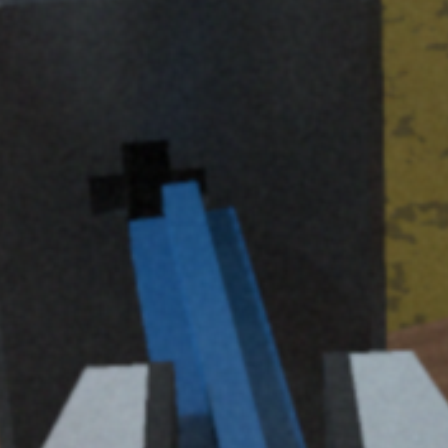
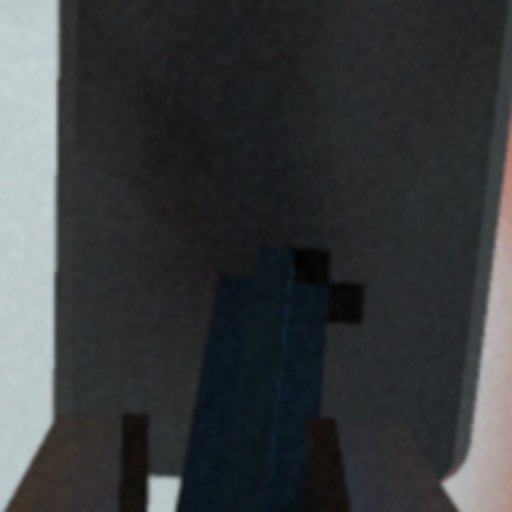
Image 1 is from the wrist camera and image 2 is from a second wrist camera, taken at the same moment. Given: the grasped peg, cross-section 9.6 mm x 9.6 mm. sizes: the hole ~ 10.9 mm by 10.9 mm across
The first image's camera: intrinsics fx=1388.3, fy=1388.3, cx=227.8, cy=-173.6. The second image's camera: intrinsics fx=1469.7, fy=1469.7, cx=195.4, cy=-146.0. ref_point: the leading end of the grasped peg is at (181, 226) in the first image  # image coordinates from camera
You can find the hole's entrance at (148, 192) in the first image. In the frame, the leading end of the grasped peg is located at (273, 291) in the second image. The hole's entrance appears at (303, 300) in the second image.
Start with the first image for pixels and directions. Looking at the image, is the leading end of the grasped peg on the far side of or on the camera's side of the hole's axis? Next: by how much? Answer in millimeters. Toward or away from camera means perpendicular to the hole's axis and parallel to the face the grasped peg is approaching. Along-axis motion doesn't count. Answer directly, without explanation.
2.3 mm to the far side
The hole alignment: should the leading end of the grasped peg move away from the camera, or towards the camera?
towards
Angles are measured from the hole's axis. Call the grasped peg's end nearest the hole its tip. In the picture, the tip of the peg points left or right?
left
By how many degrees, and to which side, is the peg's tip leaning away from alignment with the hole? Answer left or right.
6 degrees, left
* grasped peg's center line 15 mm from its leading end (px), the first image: (206, 332)
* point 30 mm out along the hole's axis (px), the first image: (155, 426)
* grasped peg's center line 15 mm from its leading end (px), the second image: (258, 405)
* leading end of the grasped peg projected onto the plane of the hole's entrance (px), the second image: (272, 276)
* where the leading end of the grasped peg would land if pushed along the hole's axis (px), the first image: (180, 211)
